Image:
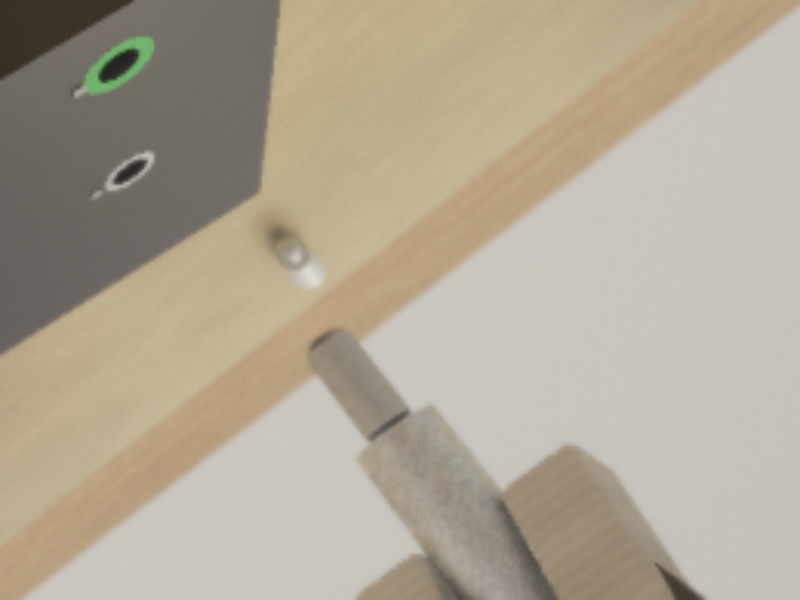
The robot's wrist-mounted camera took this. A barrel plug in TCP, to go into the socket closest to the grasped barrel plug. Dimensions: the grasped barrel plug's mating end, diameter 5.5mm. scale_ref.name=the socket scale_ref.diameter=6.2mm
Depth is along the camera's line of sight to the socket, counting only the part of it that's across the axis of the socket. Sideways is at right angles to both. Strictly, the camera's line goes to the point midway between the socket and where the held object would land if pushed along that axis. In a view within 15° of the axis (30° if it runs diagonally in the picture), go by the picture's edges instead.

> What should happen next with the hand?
Shift the barrel plug 1 mm to the right and 2 mm away from the viewer. Then guide it straight in.
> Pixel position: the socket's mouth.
(118, 65)
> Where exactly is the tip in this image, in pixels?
(322, 338)
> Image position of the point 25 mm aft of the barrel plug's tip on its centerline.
(496, 565)
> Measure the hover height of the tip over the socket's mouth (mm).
39 mm
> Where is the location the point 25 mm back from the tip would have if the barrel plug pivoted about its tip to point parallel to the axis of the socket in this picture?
(496, 565)
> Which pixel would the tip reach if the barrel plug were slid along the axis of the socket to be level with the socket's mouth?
(111, 63)
